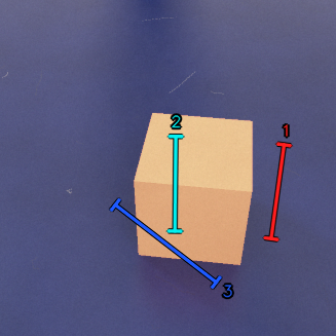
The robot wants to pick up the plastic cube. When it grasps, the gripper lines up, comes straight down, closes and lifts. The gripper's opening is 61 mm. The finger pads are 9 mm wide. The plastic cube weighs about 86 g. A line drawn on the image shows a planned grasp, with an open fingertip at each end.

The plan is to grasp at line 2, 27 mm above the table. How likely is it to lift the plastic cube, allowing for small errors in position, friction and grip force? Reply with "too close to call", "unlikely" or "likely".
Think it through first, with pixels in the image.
Open fingertips: [175, 136] and [174, 231]
Way in: clear.
The fingers overlap it by 19 mm from their tips.
Width at the pads: 46 mm
Once gripped, the pads press on it about 5° from head-on.
Weight: about 86 g
Center of mass: [195, 187], 9 mm horizontally from the middle of where it's gripped
The pads can hold that.
Answer: likely
